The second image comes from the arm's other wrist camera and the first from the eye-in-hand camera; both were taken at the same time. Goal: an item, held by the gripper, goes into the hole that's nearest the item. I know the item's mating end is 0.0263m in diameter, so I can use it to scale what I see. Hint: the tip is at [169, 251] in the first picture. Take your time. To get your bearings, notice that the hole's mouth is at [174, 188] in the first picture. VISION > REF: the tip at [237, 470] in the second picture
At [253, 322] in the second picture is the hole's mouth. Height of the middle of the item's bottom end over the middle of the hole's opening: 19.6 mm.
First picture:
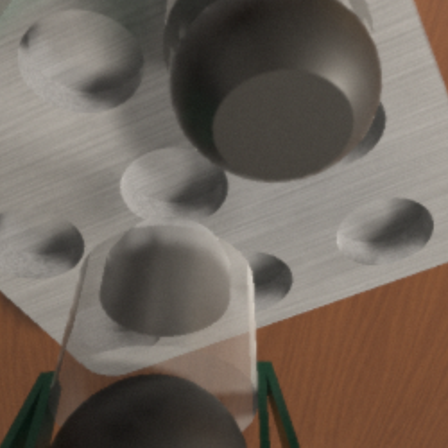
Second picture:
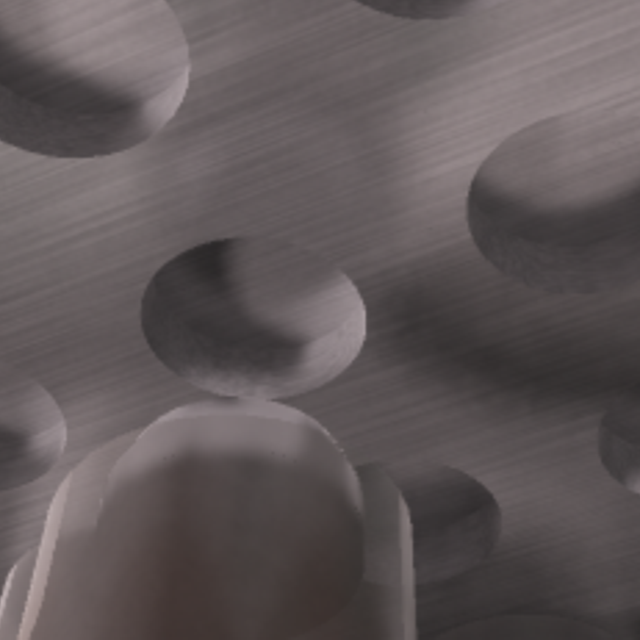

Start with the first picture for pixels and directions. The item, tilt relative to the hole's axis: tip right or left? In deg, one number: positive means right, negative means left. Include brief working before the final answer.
Tip at [169, 251]
30 mm back along its center line: [155, 397]
If it were straight, that would be at [160, 396]
The difference has a component of 5.1 px left
At about 5.81 px/mm, that's 5.1 / 5.81 = 0.9 mm
Its rear end leans asin(0.9 / 30) = 2° that way, so its tip points right
Answer: 2

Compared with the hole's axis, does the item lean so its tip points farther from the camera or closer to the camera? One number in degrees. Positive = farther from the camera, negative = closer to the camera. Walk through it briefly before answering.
If it were straight, the item would be seen about 51° from end-on
It's seen about 52° from end-on
Its rear end leans 52 - 51 = 1° farther from the camera, so its tip points closer to the camera
Answer: -1

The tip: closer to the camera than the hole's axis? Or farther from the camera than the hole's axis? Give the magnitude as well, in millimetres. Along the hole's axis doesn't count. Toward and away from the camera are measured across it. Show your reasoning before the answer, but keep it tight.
The first picture: tip at [169, 251], hole at [174, 188]
The second picture: tip at [237, 470], hole at [253, 322]
Let g be the gap along the axis, d the offset away from the first picture's camera, and s the offset to the right in the first picture
s ≈ -0.3 mm
In the first picture it looks 13.3 mm out along the axis: 0.71 g + 0.7 d = 13.3
In the second picture it looks 14.9 mm out along the axis: 0.73 g - 0.69 d + 0.03 s = 14.9
Solving: g = 19.6 mm, d = -0.9 mm
Answer: Closer, 0.9 mm

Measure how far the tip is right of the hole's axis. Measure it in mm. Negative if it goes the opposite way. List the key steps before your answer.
Tip at [169, 251], hole at [174, 188]
Gap along the axis ≈ 19.6 mm
Pushed straight in, it lands at [173, 185]
Its miss has a component of 1.3 px left
Scale that way ≈ 4.07 px/mm
Offset = 1.3 / 4.07 = 0.3 mm
Answer: -0.3
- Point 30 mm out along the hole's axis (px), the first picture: [168, 298]
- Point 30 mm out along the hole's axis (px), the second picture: [222, 555]
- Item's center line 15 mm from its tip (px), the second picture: [224, 605]
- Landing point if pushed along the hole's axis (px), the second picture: [256, 328]
